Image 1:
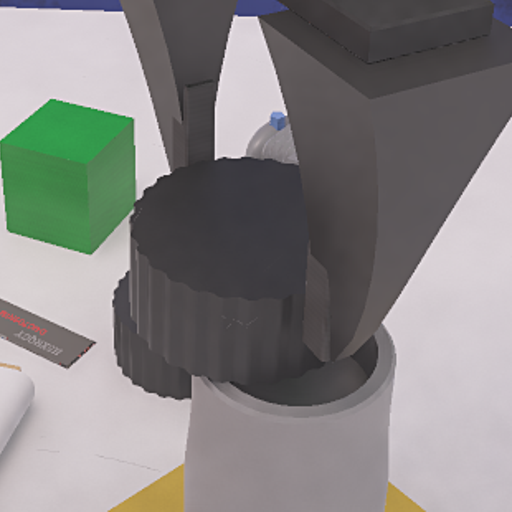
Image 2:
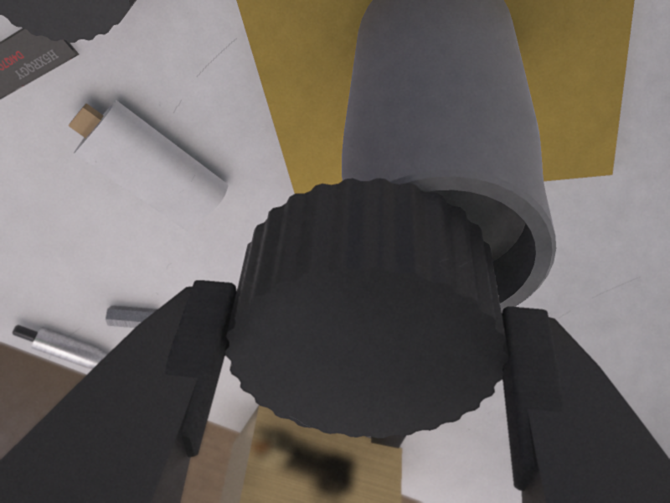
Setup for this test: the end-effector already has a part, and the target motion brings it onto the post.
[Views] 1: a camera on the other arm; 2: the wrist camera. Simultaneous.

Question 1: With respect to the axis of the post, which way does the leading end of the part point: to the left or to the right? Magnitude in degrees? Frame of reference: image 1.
1.2° left
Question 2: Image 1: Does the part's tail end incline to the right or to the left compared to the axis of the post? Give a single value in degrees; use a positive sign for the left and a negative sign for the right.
-1.2
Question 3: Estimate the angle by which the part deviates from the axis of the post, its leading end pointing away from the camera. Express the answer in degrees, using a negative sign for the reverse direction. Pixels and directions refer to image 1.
1.4
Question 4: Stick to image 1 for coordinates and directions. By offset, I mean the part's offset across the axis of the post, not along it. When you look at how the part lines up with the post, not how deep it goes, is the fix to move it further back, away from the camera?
No
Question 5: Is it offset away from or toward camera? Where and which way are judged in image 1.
Away
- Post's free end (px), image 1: [294, 345]
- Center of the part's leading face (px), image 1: [244, 302]
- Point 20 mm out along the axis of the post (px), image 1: [299, 270]
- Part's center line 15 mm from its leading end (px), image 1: [247, 248]
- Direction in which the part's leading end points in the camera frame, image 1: [-0.06, 0.86, 0.51]
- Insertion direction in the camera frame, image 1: [-0.04, 0.87, 0.49]
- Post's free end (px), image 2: [443, 259]
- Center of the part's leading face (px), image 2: [367, 276]
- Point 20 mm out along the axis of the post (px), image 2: [446, 339]
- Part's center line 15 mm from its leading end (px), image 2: [365, 334]
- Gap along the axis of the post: 2.3 mm
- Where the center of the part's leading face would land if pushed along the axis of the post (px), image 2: [368, 268]
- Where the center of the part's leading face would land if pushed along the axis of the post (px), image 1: [243, 310]
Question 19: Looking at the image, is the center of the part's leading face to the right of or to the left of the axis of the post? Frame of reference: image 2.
Left
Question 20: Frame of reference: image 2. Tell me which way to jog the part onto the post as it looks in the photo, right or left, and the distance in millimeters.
Right, 15.2 millimeters
